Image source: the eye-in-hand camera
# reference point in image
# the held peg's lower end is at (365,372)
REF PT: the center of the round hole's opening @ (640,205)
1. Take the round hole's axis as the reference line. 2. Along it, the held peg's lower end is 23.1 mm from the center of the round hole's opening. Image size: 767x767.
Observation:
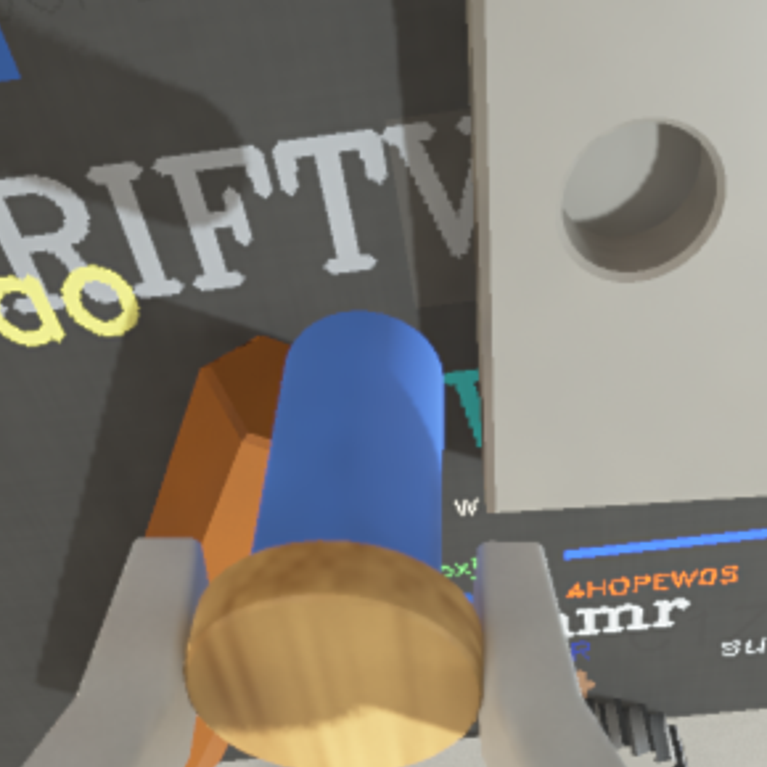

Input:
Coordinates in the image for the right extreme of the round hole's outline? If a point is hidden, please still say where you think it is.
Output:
(718,191)
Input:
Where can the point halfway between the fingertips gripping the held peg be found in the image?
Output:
(342,579)
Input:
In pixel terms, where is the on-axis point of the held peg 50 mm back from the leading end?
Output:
(339,649)
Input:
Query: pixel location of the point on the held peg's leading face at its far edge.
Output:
(379,422)
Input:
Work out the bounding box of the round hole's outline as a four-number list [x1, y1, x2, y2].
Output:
[563, 125, 718, 276]
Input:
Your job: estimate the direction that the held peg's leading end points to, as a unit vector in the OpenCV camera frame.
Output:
[0.00, -0.76, 0.65]
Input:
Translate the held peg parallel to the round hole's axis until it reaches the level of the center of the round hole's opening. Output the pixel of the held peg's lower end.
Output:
(367,284)
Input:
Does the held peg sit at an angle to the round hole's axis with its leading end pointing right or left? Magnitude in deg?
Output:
Right, 2°
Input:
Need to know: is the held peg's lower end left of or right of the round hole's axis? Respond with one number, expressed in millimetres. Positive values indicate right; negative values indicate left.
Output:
-42.5
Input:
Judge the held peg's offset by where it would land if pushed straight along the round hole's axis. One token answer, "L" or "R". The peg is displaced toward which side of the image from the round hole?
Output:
L
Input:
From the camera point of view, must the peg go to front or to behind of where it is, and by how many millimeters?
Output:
To front, 5.0 mm
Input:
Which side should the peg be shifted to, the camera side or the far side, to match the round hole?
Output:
The camera side, 5.0 mm.
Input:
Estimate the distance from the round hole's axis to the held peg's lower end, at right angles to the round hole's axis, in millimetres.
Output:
42.8 mm
